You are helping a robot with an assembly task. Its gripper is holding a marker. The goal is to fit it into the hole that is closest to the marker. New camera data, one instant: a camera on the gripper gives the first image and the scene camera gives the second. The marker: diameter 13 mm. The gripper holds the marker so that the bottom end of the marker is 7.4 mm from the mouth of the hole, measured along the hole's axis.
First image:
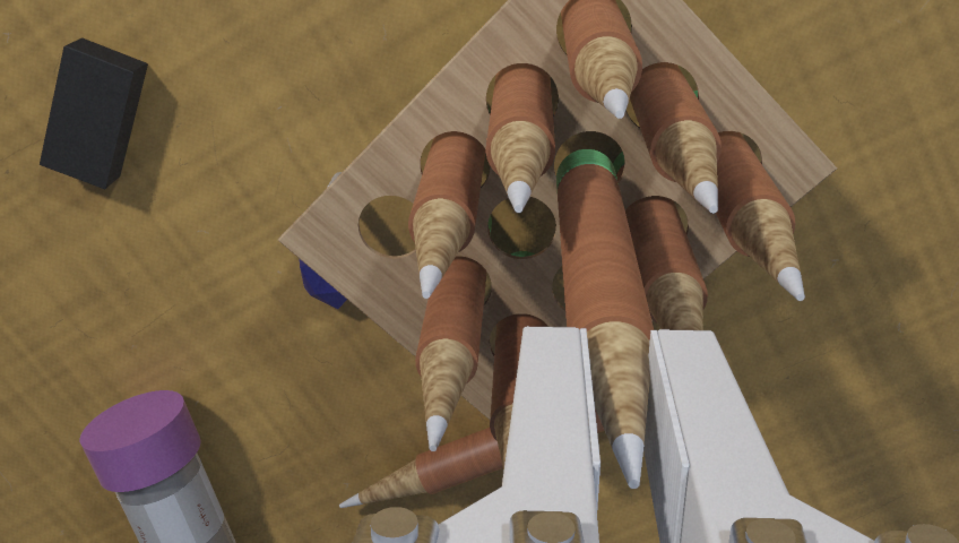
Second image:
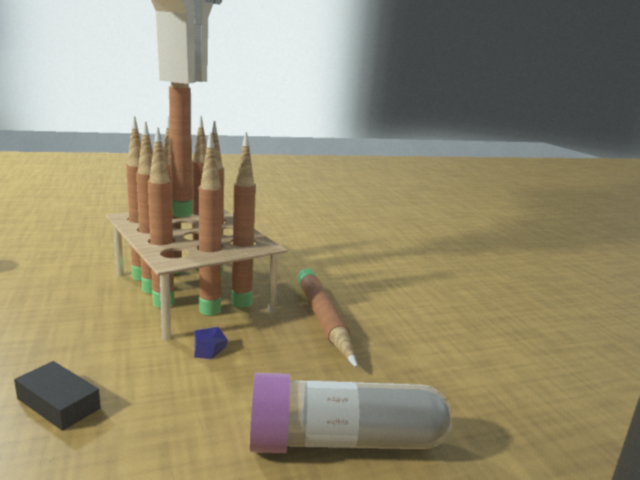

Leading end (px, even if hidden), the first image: x=585, y=176
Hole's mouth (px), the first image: x=589, y=165
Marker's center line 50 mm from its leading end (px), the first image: x=600, y=271
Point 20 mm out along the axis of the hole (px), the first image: x=594, y=196
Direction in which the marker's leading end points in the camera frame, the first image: [0.05, -0.42, 0.91]
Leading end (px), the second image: x=182, y=214
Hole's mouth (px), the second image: x=183, y=224
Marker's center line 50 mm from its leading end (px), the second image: x=180, y=136
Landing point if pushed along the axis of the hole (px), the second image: x=182, y=225
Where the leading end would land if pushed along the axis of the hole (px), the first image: x=584, y=165
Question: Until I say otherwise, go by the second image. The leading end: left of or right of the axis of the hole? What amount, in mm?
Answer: Left, 1 mm
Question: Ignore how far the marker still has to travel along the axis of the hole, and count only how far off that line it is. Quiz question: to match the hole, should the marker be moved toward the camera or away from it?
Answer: Away from it
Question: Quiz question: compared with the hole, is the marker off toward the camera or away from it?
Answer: Toward it
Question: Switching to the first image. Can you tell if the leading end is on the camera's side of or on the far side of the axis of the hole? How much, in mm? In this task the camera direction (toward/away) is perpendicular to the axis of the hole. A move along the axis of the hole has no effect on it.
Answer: 0 mm
